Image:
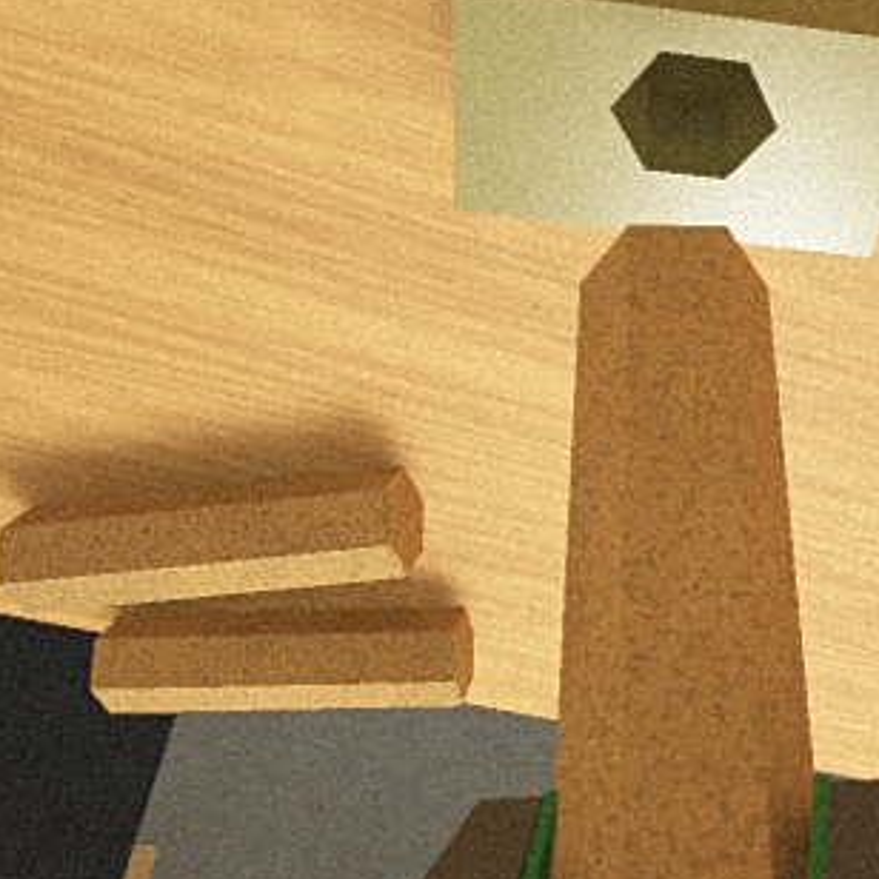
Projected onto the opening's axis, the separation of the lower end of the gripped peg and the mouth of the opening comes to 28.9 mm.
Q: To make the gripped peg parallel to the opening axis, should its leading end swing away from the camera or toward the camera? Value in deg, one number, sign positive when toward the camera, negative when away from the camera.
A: 0
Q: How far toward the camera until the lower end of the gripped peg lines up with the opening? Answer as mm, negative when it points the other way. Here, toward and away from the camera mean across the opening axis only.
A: 2
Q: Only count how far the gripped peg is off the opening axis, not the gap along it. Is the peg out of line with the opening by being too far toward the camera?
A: No
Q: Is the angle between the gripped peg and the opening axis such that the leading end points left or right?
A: left
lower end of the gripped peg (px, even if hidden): [674, 281]
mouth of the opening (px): [694, 118]
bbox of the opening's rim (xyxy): [614, 52, 775, 178]
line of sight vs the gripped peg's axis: 45°
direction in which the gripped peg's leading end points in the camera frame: [-0.05, -0.73, 0.69]
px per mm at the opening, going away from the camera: 6.0
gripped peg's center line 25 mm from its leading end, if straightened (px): [668, 446]
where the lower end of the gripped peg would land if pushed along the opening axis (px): [680, 132]
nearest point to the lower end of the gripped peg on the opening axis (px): [690, 266]
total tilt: 3°
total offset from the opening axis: 3 mm
